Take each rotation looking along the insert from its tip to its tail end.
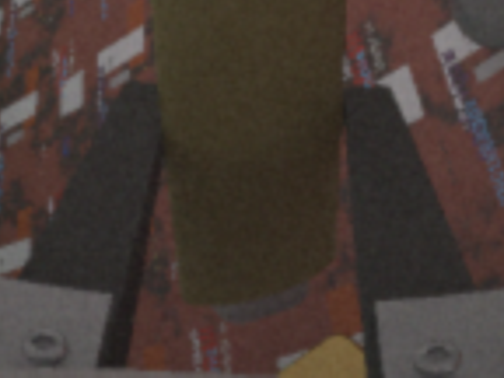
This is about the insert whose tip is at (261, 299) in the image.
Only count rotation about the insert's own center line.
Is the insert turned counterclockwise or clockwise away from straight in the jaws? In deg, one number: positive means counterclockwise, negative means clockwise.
-26
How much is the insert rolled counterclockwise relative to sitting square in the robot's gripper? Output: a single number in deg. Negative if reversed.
-26
